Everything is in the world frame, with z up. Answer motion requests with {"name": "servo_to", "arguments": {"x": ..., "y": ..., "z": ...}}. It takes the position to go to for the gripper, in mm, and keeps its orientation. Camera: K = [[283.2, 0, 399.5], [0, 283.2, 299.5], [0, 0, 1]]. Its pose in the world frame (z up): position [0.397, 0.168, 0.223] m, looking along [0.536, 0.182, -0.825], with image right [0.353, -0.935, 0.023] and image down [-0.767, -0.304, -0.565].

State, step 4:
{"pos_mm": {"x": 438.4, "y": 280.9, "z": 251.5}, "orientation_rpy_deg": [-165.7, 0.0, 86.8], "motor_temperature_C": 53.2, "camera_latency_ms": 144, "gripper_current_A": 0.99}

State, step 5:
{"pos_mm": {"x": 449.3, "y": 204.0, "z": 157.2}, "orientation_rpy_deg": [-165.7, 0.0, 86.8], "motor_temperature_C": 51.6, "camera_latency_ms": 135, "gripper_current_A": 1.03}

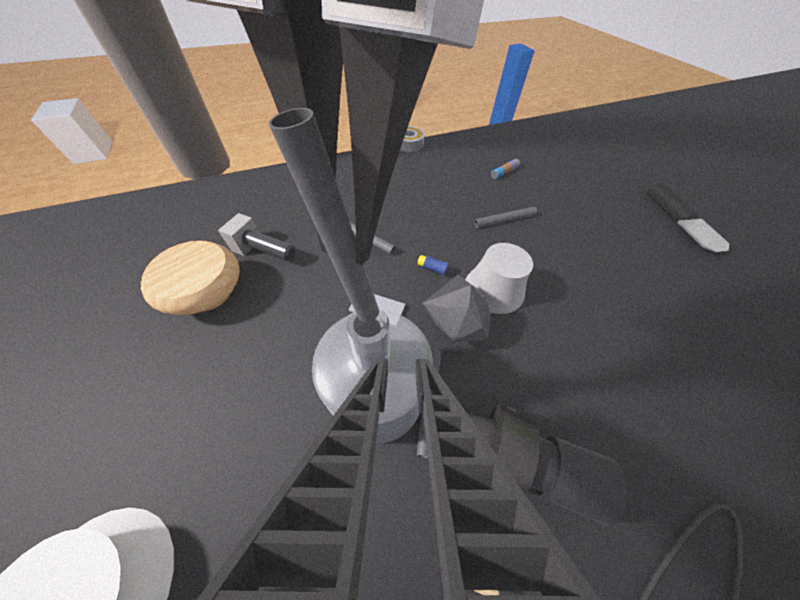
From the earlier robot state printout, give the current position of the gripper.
{"x": 449.3, "y": 204.0, "z": 157.2}

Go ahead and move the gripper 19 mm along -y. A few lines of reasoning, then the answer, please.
Now at {"x": 449.3, "y": 204.0, "z": 157.2}
Move by {"x": 0.0, "y": -19.0, "z": 0.0}
x: 449.3 + 0.0 = 449.3
y: 204.0 - 19.0 = 185.0
z: 157.2 + 0.0 = 157.2
Answer: {"name": "servo_to", "arguments": {"x": 449.3, "y": 185.0, "z": 157.2}}

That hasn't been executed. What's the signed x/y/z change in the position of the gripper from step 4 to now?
{"x": 10.9, "y": -76.9, "z": -94.3}
